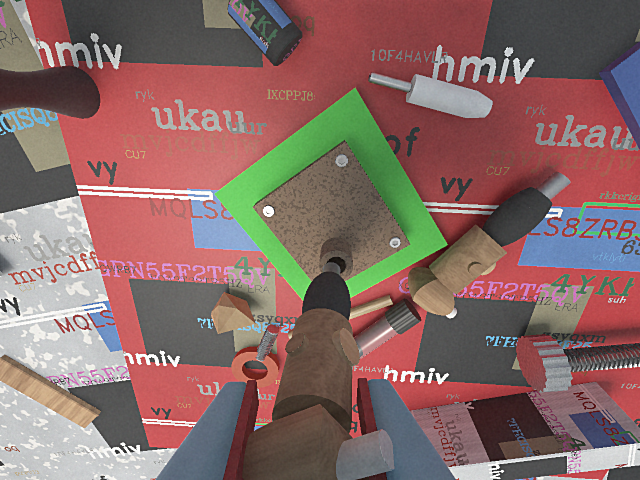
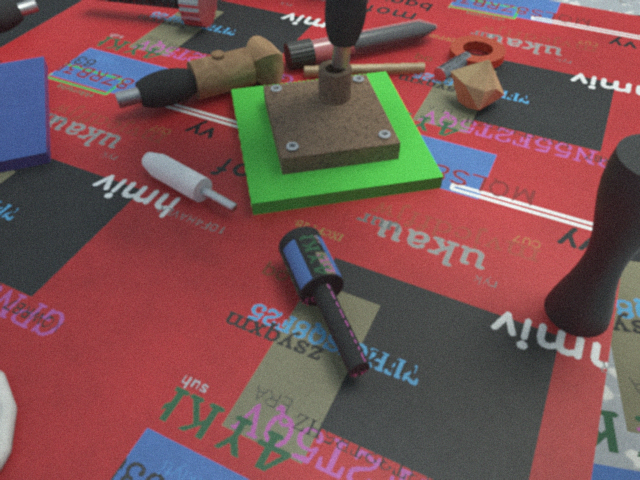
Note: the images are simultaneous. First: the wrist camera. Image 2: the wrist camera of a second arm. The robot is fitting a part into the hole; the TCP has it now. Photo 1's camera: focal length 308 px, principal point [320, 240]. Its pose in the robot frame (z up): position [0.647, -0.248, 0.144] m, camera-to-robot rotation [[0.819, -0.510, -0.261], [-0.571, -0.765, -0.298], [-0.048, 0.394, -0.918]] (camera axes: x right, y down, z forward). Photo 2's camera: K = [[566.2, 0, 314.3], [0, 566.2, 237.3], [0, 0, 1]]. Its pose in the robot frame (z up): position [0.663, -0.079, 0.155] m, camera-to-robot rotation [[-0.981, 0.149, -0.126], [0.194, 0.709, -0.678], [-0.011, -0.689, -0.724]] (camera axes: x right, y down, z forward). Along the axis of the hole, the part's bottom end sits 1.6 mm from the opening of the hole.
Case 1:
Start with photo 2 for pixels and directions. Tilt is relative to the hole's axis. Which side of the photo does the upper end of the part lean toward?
The right.
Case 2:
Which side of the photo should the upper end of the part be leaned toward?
The left.
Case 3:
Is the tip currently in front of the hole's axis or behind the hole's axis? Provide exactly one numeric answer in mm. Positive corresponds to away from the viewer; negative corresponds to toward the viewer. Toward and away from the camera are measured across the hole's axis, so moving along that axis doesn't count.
0
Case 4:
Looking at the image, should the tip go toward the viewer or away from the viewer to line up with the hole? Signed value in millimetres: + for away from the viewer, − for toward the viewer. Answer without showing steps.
0
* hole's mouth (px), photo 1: [336, 266]
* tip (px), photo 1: [331, 269]
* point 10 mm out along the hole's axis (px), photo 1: [336, 277]
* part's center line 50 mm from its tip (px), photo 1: [319, 361]
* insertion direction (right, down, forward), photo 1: [0.05, -0.39, 0.92]
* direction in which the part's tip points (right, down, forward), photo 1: [0.10, -0.44, 0.89]
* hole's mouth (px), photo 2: [335, 68]
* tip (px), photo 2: [340, 64]
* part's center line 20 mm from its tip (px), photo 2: [344, 20]
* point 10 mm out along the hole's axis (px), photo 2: [335, 46]
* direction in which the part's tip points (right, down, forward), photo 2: [-0.06, 0.71, 0.70]
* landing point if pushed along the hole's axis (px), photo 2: [340, 68]
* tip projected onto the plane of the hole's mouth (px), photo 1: [331, 267]
